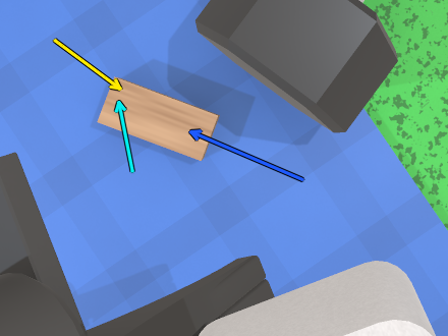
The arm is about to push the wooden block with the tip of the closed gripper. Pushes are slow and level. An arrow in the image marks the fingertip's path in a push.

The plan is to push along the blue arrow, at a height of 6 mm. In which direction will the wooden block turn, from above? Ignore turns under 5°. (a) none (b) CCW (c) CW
a
